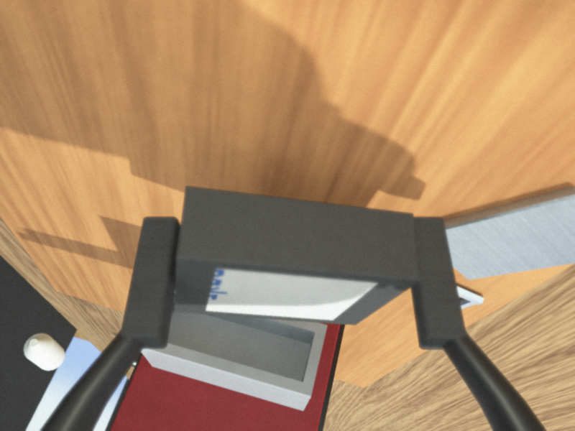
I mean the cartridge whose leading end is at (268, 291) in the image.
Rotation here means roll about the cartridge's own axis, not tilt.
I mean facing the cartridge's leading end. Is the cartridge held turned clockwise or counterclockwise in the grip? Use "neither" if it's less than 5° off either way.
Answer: neither
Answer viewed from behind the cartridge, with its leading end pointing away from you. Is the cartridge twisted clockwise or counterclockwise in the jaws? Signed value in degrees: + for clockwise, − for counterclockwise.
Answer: 1
